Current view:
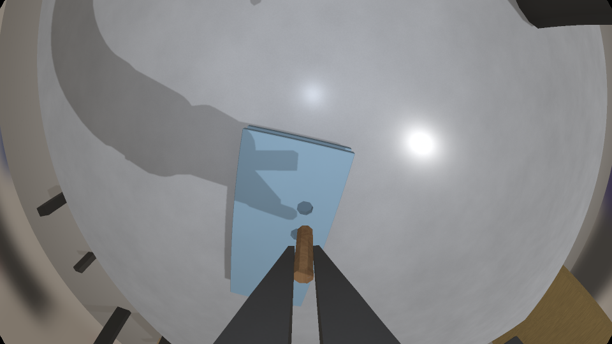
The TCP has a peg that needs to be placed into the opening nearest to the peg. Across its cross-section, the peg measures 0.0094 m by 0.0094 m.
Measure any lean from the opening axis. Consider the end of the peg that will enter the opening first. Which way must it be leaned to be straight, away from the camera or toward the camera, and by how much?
Toward the camera, 3°
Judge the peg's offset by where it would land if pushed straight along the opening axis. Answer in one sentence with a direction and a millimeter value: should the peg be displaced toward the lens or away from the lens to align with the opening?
It should be displaced 7.4 mm toward the lens.
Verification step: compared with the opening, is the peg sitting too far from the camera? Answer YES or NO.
YES
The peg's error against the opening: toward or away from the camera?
Away
